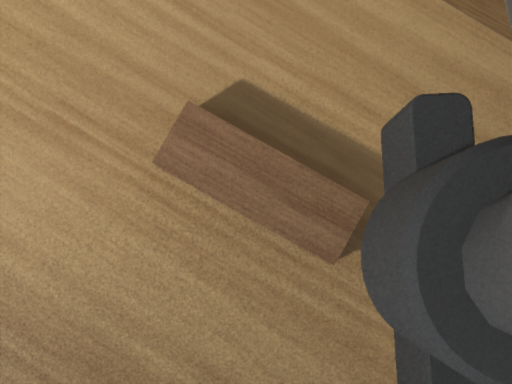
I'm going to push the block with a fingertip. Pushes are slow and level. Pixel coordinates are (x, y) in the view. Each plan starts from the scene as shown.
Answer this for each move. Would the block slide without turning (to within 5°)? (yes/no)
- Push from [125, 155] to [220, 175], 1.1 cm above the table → yes
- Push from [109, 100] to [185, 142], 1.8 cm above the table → yes
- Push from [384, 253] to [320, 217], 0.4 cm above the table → yes
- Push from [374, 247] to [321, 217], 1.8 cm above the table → yes
